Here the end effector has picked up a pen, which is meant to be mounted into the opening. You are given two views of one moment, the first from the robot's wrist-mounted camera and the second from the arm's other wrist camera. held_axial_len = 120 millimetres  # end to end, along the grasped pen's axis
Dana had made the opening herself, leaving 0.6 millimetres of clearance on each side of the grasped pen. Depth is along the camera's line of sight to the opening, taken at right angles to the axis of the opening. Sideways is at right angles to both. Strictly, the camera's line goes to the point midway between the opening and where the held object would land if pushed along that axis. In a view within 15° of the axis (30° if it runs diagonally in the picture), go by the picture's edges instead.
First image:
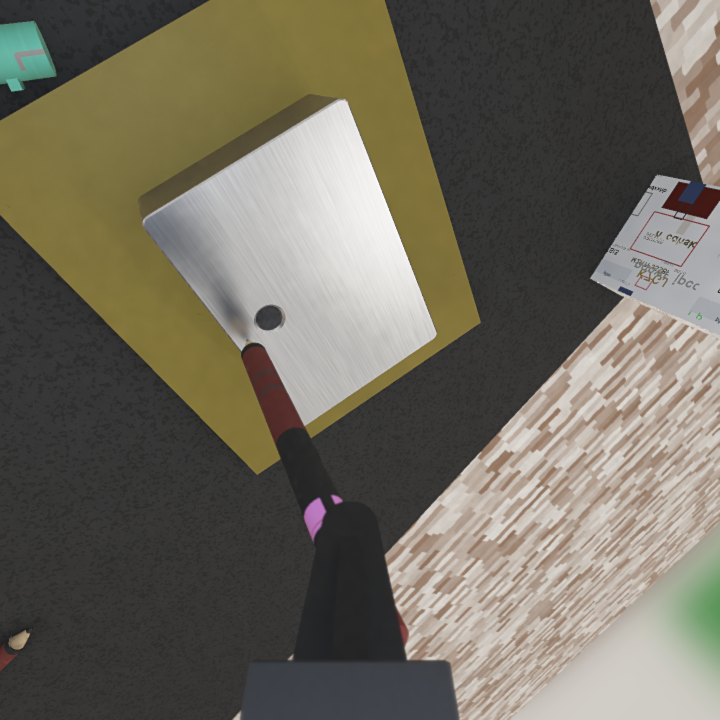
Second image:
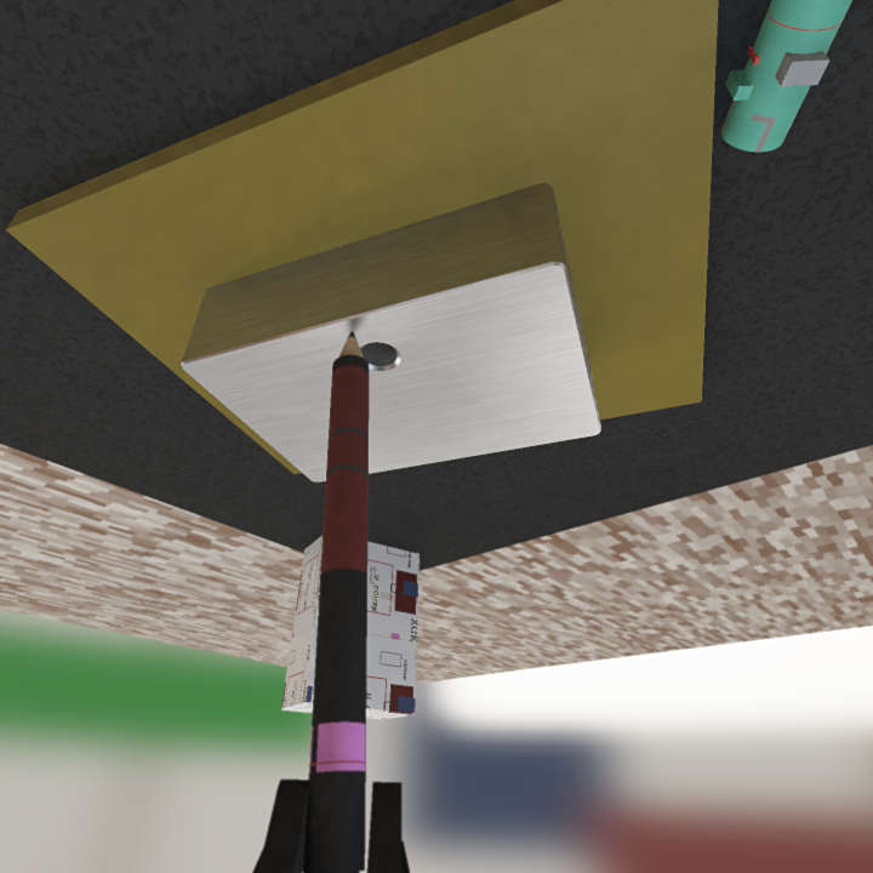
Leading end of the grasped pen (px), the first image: [247, 340]
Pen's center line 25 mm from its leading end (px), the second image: [349, 411]
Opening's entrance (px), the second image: [378, 357]
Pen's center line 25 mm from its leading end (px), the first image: [261, 371]
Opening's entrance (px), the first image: [269, 319]
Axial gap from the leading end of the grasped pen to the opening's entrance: 0 mm
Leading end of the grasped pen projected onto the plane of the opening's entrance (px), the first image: [247, 340]
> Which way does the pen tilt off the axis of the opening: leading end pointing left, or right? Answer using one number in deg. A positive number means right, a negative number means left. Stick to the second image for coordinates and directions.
-3.8
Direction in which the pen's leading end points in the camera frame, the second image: [-0.05, -0.82, 0.57]
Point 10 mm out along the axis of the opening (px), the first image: [277, 331]
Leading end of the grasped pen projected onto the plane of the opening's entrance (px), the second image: [352, 332]
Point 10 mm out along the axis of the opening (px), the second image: [376, 386]
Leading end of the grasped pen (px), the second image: [352, 332]
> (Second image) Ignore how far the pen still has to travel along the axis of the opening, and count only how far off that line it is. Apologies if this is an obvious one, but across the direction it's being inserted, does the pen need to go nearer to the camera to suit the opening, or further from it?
further
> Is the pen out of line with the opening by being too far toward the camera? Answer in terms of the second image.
Yes
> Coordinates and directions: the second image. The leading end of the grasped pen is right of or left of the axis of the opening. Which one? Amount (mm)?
8 mm left
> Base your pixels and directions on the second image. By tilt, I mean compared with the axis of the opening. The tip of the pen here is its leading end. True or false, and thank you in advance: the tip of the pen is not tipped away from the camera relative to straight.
False
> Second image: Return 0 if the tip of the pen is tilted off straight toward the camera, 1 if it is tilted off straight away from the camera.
1
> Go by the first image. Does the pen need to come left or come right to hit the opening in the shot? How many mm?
Right, 11 mm
